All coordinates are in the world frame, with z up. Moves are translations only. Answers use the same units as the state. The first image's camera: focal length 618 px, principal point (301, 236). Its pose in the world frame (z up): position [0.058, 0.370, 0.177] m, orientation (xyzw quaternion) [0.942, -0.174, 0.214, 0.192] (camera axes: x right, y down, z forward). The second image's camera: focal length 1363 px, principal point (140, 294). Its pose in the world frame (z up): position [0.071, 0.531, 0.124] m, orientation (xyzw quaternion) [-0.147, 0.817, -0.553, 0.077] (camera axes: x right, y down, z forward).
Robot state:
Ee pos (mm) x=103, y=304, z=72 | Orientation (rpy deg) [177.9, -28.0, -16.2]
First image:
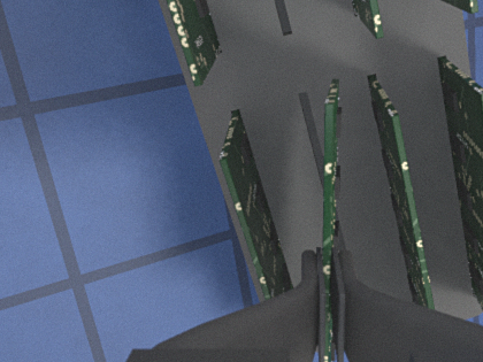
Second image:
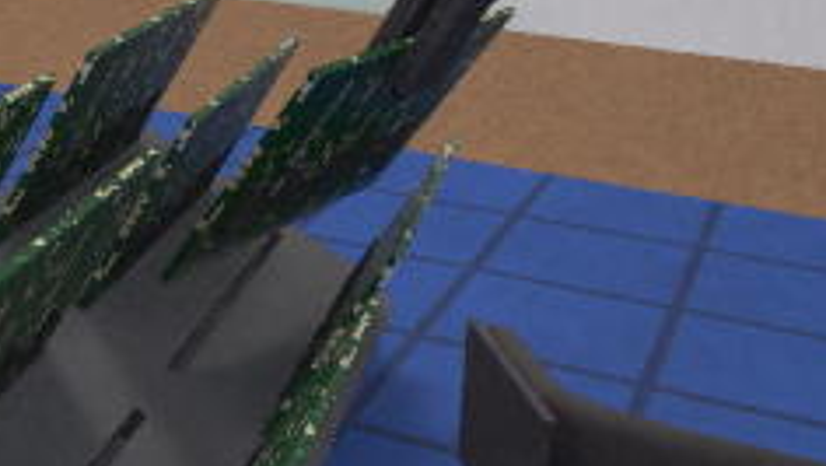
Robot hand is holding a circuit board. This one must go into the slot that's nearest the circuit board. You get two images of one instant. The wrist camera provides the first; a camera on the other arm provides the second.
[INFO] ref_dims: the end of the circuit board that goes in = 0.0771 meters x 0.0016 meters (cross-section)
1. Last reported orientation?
[177.9, -28.0, -16.2]
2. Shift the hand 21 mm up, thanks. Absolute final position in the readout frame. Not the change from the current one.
x=103, y=304, z=93
